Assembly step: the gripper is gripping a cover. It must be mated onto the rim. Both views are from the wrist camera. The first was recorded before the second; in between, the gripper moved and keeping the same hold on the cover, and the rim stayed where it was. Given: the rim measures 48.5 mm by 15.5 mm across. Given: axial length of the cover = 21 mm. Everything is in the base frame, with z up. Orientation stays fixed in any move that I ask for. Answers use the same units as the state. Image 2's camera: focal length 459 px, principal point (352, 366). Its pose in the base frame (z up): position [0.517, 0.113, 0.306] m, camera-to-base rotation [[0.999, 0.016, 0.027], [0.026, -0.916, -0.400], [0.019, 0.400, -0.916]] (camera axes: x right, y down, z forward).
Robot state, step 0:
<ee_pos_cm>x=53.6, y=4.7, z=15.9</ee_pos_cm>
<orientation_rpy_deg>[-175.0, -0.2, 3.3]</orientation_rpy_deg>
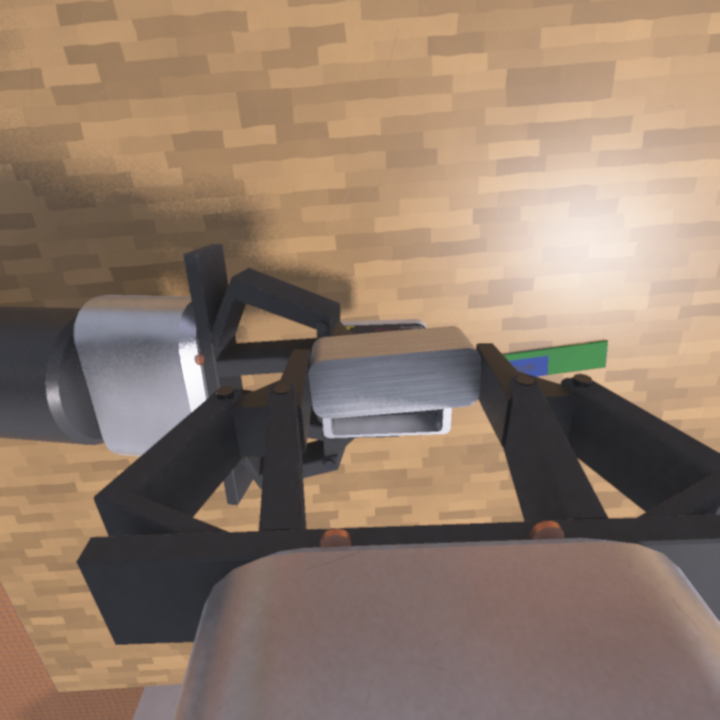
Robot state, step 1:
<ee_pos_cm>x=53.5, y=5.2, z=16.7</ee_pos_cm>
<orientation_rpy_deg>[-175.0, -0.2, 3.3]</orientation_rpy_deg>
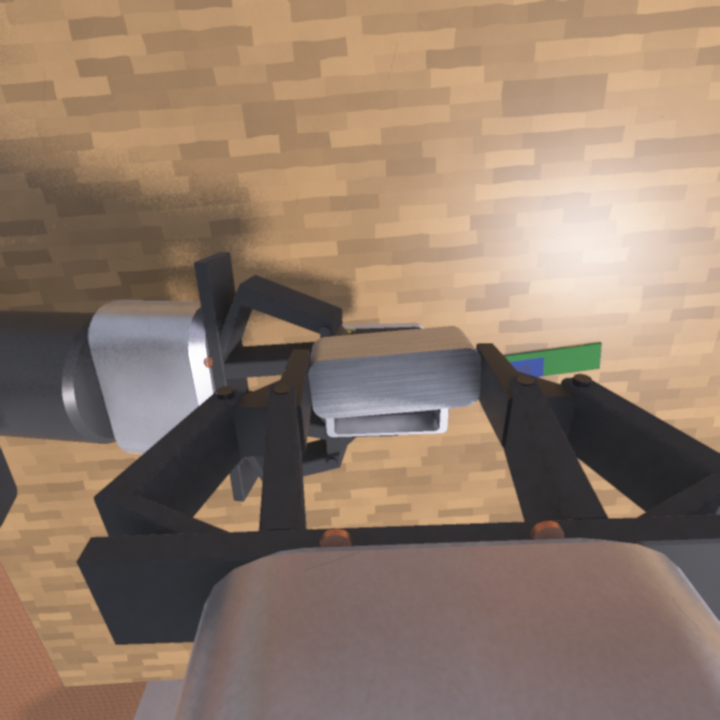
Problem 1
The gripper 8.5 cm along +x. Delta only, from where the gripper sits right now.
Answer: x=8.5, y=0.0, z=0.0
